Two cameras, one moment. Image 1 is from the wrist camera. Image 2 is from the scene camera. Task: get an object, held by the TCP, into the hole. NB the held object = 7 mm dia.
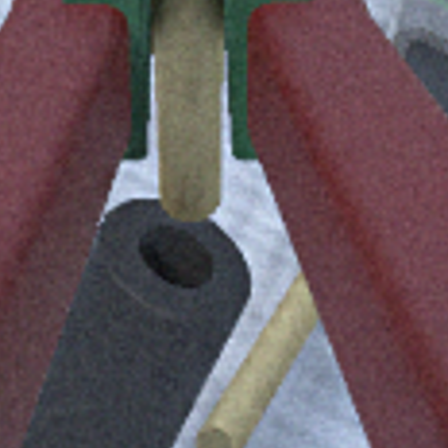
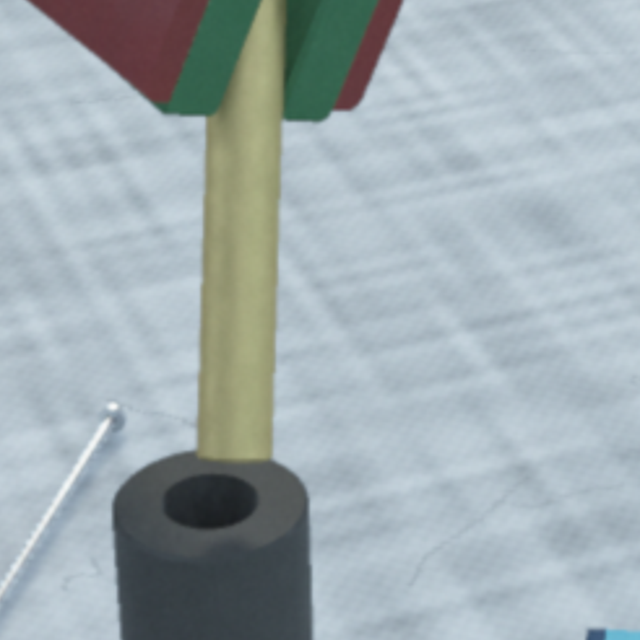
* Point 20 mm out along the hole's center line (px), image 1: (243, 119)
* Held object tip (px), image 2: (234, 459)
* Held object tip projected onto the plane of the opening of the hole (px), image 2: (236, 513)
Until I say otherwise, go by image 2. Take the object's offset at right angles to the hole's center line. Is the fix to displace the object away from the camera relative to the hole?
Yes
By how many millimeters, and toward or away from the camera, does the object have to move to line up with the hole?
2.1 mm away from the camera.
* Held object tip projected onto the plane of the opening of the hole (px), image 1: (171, 234)
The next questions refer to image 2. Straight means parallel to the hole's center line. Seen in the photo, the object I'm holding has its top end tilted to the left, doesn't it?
No
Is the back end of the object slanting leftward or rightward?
It slants rightward.
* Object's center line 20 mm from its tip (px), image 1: (189, 95)
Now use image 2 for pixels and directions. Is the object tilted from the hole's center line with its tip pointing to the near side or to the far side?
Near side
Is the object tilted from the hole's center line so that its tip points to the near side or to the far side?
Near side
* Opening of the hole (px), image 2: (210, 501)
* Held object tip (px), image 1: (190, 195)
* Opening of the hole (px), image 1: (176, 256)
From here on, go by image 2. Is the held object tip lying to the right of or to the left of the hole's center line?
Right
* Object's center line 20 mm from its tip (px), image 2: (240, 240)
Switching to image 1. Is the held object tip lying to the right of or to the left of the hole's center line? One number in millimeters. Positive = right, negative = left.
-1.6
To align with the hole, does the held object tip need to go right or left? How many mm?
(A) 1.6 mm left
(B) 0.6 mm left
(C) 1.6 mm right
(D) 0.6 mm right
C
